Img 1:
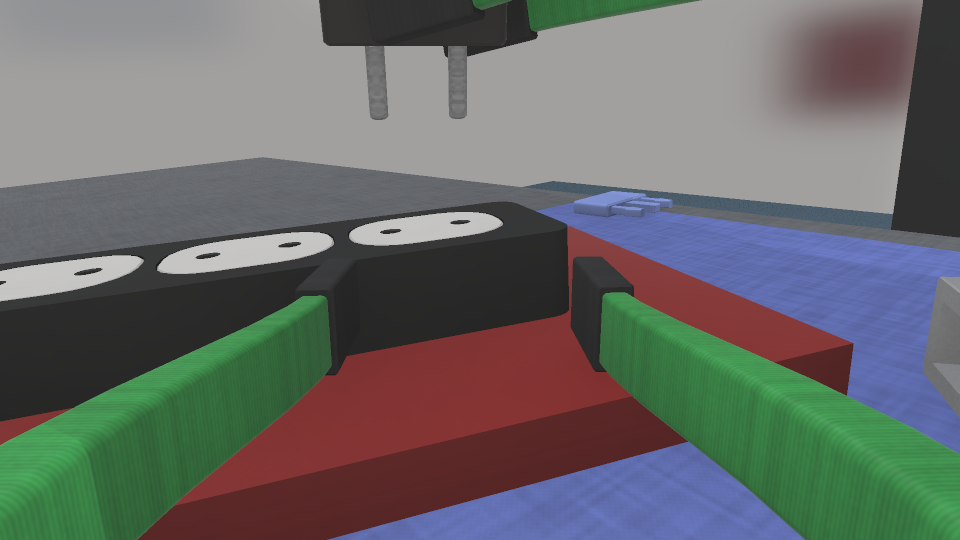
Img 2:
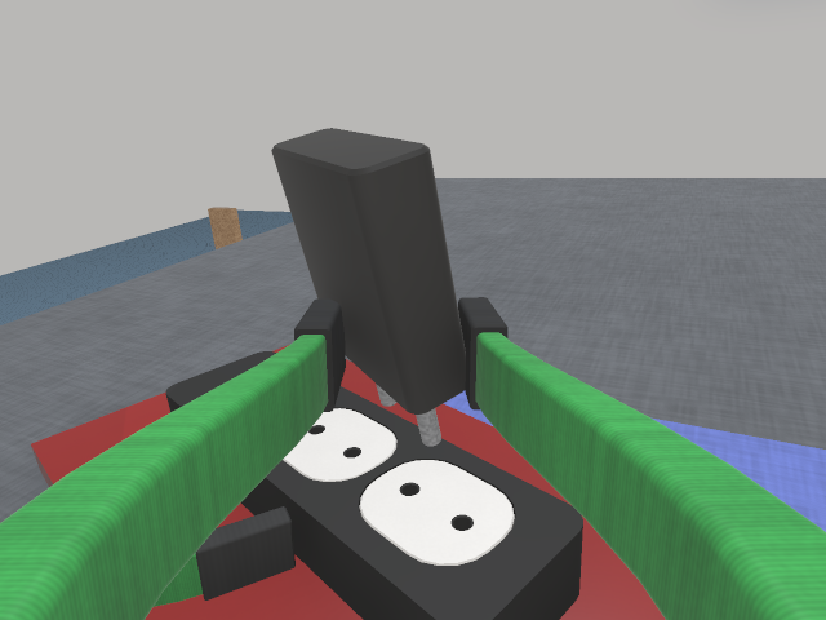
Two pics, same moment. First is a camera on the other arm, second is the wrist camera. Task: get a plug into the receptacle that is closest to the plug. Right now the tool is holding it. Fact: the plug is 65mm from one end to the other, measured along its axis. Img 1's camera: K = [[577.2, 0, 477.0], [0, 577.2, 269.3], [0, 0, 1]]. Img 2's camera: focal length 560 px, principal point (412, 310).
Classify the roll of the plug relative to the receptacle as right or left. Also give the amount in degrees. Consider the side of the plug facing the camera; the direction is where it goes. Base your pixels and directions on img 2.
12 degrees left
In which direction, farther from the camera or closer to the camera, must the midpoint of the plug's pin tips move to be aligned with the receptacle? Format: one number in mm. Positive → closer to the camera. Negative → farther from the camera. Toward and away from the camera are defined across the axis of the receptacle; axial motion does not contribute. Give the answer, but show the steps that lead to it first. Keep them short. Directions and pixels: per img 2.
Img 2: tip at (409, 420), receptacle at (434, 505)
Img 1: tip at (418, 117), receptacle at (425, 226)
Let g be the gap along the axis, d the offset away from img 2's camera, and s the offset to the right in img 2
s ≈ -4.6 mm
In img 2 it looks 19.1 mm out along the axis: 0.76 g + 0.64 d + 0.01 s = 19.1
In img 1 it looks 0.8 mm across the axis (right is positive): -0.86 d + 0.51 s = 0.8
Solving: g = 28.3 mm, d = -3.7 mm
Final answer: -3.7
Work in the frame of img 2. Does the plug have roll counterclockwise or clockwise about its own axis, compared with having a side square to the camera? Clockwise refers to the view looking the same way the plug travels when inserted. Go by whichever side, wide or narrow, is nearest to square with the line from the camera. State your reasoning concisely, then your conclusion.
Across its tip, its midline runs from (402, 424) to (417, 416)
Square to the camera, that would run from (401, 422) to (418, 418)
So it's rolled about 23° counterclockwise
Final answer: Counterclockwise
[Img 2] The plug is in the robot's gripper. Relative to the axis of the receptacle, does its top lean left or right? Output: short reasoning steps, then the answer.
Tip at (409, 420)
50 mm back along its center line: (360, 223)
If it were straight, that would be at (393, 209)
The difference has a component of 32.5 px left
At about 5.04 px/mm, that's 32.5 / 5.04 = 6.4 mm
Its top leans asin(6.4 / 50) = 7° that way, so its tip points right
Final answer: Left
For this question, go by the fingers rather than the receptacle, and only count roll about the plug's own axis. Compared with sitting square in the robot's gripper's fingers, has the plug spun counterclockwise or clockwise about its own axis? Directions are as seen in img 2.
Counterclockwise
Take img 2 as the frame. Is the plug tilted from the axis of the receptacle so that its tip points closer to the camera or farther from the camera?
Farther
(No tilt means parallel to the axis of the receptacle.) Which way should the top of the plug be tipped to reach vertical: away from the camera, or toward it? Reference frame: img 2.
away
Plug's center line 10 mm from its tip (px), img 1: (417, 75)
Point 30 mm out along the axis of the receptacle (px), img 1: (414, 110)
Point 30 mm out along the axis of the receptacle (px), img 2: (428, 404)
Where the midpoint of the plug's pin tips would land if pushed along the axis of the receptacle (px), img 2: (417, 516)
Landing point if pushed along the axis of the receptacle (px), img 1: (429, 231)
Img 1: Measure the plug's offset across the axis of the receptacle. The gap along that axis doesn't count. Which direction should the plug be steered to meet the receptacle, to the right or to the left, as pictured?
It should be steered to the left.
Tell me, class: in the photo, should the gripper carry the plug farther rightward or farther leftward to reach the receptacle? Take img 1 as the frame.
It should carry it farther leftward.
